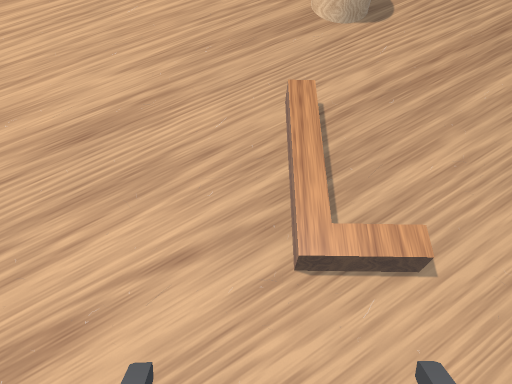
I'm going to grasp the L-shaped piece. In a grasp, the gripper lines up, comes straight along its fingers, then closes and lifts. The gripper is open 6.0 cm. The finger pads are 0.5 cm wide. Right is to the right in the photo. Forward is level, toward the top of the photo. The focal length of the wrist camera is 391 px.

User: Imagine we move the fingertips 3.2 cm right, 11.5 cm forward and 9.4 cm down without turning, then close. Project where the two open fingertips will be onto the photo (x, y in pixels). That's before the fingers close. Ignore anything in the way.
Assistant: [266, 182] and [367, 183]

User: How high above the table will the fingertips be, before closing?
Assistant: 1.6 cm

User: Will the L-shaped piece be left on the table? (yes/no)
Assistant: no
